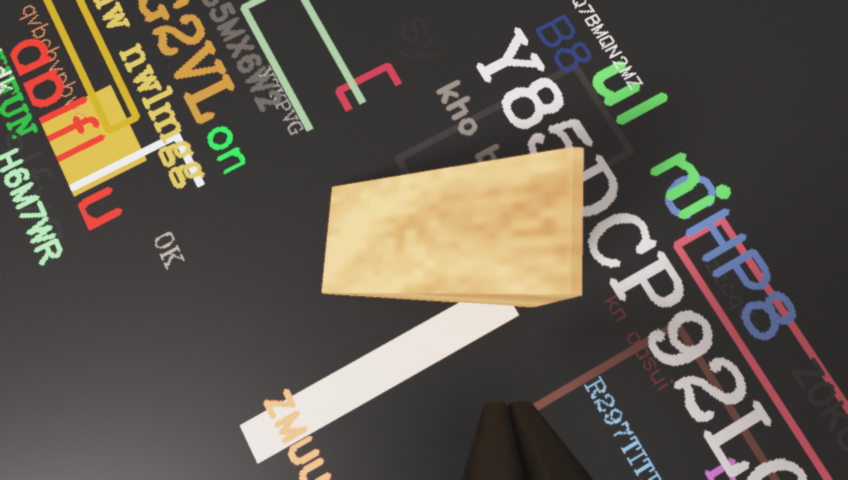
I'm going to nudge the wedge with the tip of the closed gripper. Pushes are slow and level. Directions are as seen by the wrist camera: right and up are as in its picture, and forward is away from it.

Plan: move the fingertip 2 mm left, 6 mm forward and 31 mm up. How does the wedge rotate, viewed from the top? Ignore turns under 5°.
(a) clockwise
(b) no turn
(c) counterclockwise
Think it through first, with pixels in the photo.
The push goes from (506, 415) to (494, 263).
In the photo, it goes mostly up.
The center of mass is at (465, 239). Projected to the push's height, it's at (469, 232).
The push's line passes right of the center of mass.
Pushing up, right of the center of mass, turns it counterclockwise.
Answer: c

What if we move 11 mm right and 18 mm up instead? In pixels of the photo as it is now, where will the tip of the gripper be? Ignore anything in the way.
(559, 329)
